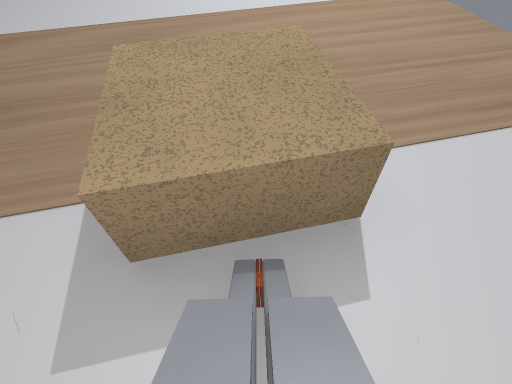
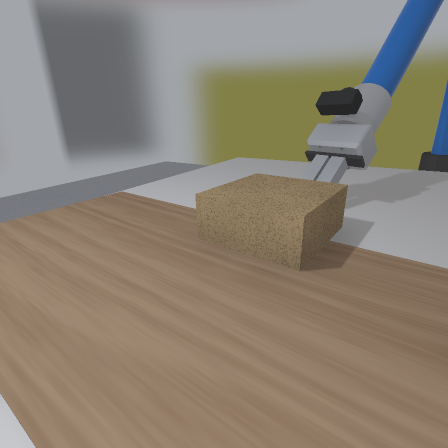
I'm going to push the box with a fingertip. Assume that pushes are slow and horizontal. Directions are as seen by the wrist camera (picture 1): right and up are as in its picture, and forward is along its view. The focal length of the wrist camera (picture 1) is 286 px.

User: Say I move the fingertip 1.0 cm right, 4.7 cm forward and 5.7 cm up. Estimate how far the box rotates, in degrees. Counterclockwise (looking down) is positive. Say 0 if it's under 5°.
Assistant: 15

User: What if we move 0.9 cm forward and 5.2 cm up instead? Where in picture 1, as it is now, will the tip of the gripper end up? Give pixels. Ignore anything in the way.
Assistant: (259, 159)

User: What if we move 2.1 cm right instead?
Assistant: (304, 267)
